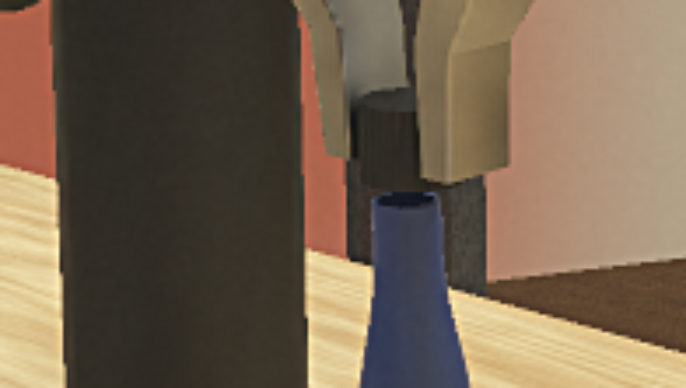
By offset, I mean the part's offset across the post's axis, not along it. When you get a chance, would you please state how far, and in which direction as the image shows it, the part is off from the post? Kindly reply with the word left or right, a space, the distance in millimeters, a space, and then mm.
right 1.5 mm

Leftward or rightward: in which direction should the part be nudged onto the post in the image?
Leftward
